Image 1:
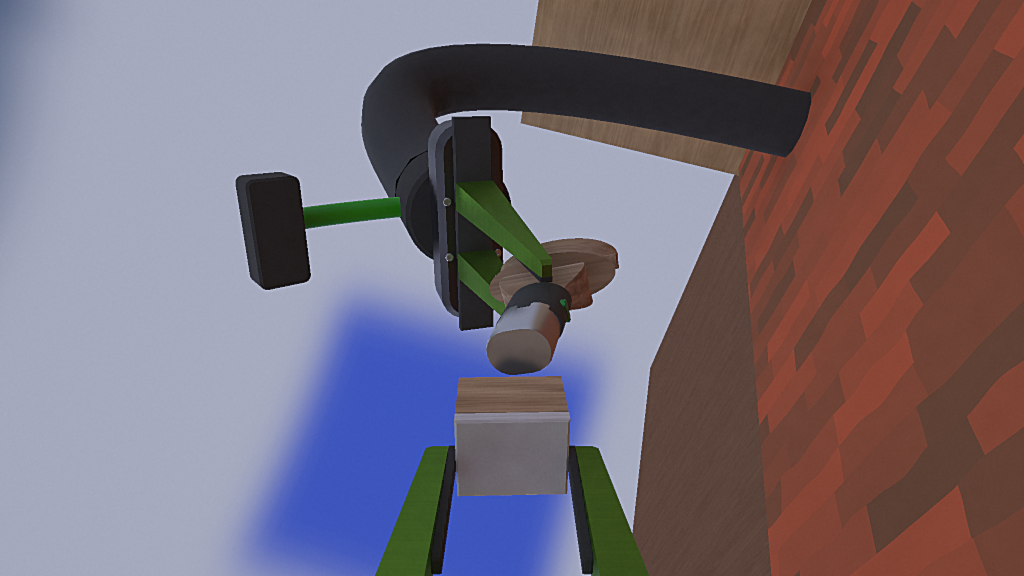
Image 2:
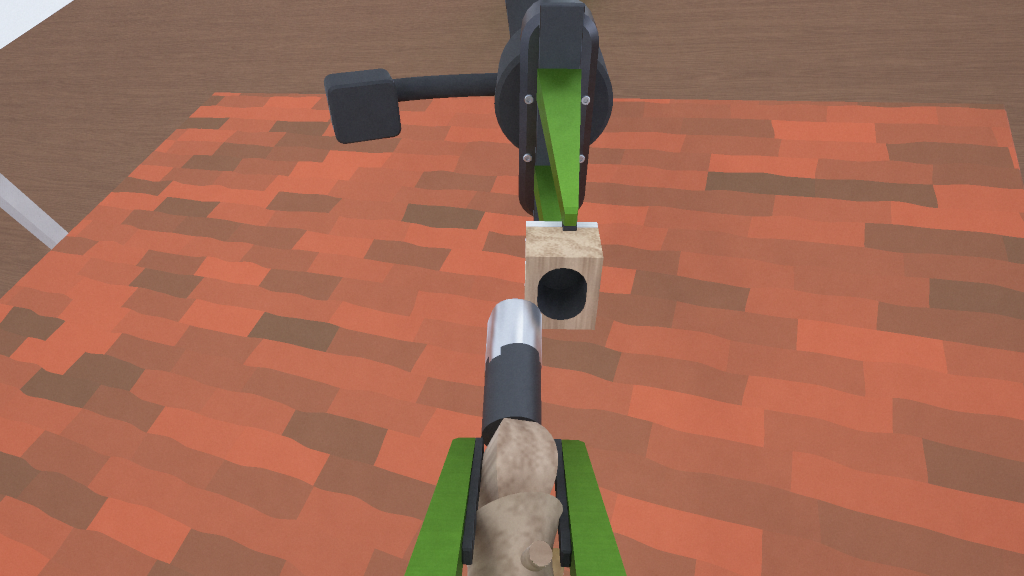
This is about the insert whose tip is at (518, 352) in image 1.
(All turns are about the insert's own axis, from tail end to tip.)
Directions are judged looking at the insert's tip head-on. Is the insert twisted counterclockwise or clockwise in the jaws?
Counterclockwise

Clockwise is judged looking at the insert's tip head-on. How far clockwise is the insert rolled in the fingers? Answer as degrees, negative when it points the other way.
-15

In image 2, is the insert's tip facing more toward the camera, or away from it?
Away
